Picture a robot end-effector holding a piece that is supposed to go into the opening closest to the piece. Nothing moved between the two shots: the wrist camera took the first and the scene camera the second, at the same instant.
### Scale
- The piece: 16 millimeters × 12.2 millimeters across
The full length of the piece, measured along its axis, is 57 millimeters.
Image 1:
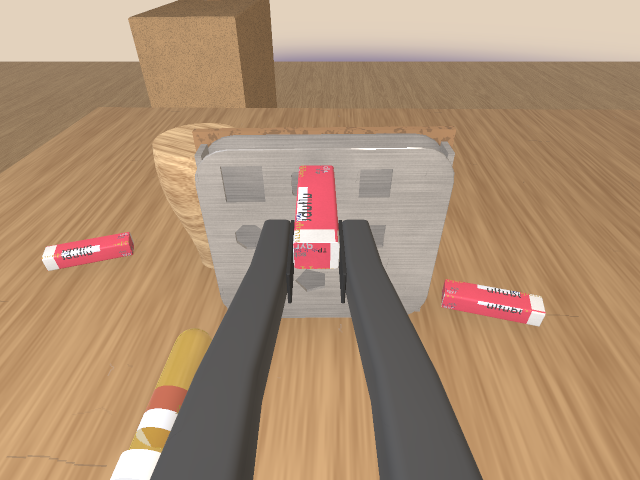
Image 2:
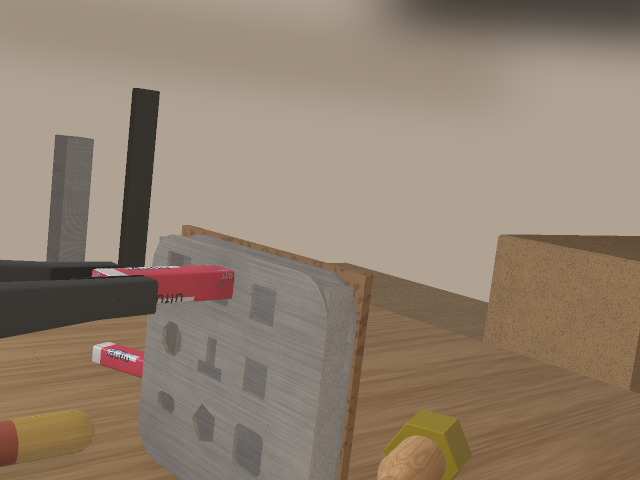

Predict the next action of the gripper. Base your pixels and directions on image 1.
Shift the piece 3.3 mm left and 3.9 mm away from the camera. Then slide it straight in.
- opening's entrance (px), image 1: (309, 184)
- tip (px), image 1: (316, 177)
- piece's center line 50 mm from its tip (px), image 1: (316, 243)
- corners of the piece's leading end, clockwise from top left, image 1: (298, 165), (334, 165), (333, 188), (299, 188)
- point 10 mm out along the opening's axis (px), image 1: (309, 195)
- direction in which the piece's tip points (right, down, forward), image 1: [0.00, -0.61, 0.80]
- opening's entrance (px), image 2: (217, 288)
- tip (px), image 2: (222, 281)
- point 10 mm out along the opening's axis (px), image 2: (198, 289)
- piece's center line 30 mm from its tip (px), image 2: (162, 284)
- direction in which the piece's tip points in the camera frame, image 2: [0.72, 0.00, 0.70]
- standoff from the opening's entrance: 0.1 mm
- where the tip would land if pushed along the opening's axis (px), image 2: (222, 281)
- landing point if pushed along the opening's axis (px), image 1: (316, 176)
